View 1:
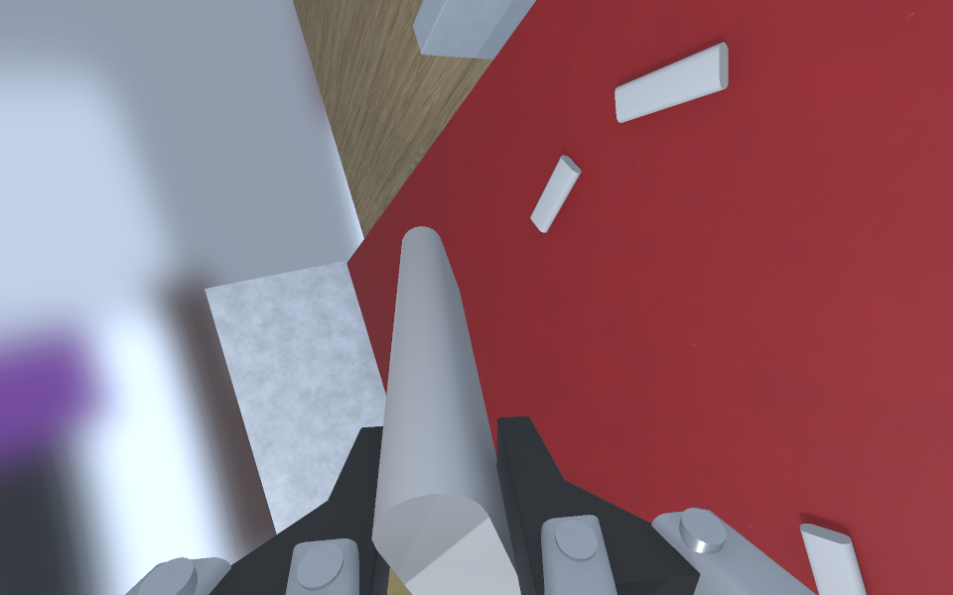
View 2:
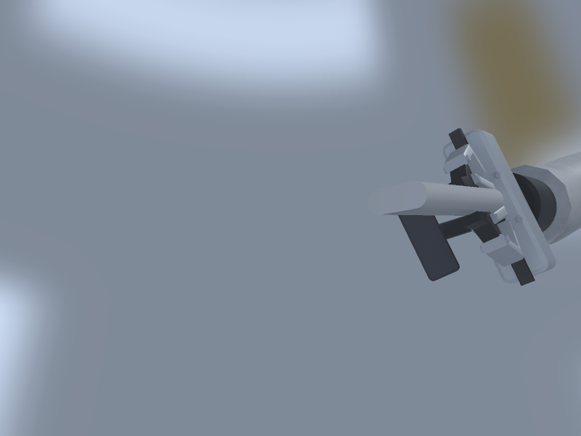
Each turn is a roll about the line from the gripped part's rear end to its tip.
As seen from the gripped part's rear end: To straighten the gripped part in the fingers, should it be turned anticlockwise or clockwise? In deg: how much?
clockwise, 16.9°
